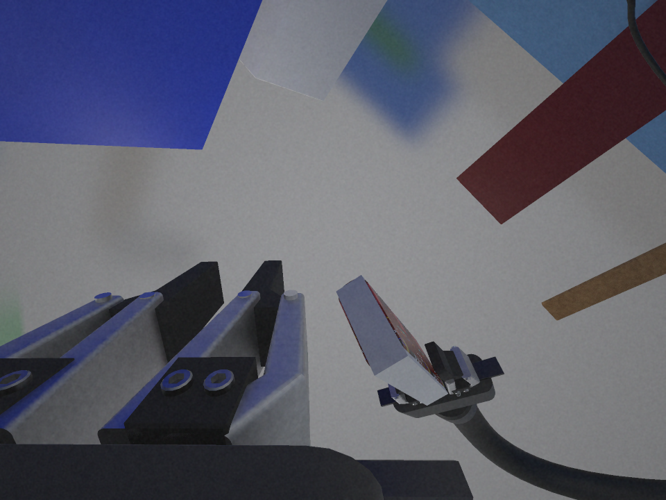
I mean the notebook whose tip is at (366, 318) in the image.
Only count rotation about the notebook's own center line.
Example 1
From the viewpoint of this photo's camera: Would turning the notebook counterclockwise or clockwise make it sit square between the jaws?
clockwise
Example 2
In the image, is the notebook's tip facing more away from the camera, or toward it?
toward
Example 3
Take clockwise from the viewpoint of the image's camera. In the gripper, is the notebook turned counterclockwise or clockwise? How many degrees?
13° counterclockwise
